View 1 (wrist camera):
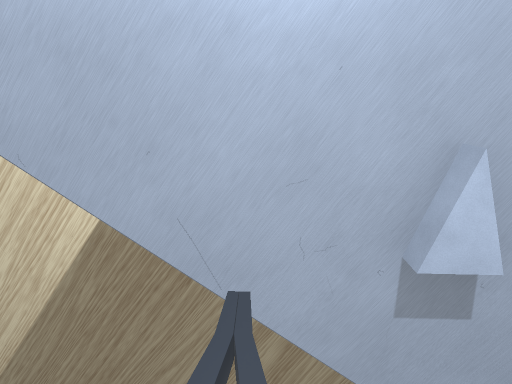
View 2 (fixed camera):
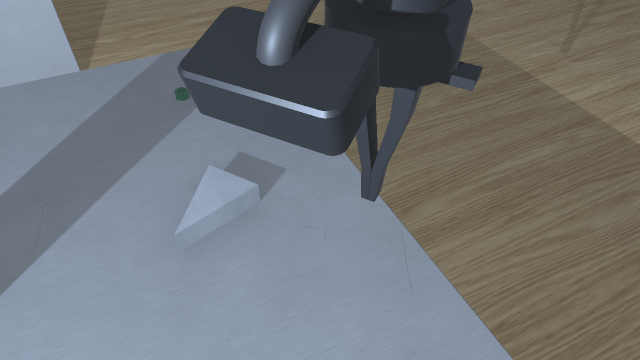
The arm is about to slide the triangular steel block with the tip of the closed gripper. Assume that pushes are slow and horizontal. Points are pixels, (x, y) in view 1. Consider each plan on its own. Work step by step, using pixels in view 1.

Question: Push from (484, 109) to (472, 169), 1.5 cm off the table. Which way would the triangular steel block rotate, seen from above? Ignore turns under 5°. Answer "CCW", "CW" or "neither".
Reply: Center of mass: (457, 228)
Looking along the push, its line passes 0.1 cm right of the center of mass.
That leaves almost no lever to turn it.
Answer: neither

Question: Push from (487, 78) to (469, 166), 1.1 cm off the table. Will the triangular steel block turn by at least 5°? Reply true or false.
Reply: Center of mass: (457, 228)
The line of the push goes through the center of mass.
That leaves almost no lever to turn it.
Answer: false

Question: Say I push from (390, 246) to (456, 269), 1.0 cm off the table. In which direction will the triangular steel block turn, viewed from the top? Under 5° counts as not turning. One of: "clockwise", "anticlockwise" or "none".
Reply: Center of mass: (457, 228)
Looking along the push, its line passes 2.7 cm right of the center of mass.
Pushing on the right turns it counterclockwise.
Answer: anticlockwise
